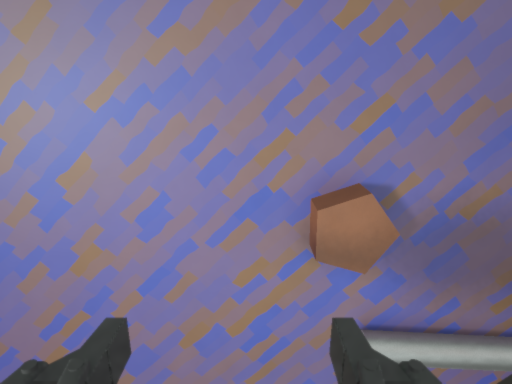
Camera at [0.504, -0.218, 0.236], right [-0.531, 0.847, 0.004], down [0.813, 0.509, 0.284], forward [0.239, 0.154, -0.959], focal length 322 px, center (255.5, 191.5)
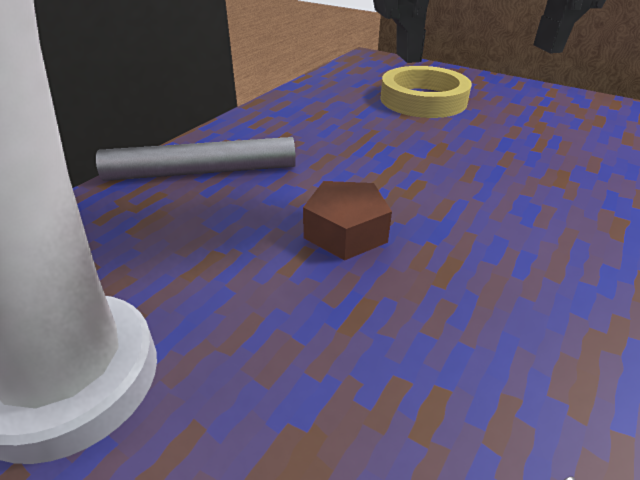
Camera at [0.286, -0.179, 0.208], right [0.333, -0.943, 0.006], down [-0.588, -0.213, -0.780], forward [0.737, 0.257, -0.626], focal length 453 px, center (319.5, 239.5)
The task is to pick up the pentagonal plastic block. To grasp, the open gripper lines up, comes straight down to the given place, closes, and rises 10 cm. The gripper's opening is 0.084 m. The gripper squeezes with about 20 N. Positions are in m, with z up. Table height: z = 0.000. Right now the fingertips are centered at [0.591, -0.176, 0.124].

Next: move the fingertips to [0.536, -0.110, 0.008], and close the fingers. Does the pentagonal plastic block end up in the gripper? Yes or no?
Yes

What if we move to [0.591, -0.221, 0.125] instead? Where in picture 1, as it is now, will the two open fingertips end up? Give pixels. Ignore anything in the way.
[24, 286] and [238, 286]

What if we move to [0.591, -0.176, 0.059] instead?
[169, 259] and [306, 259]
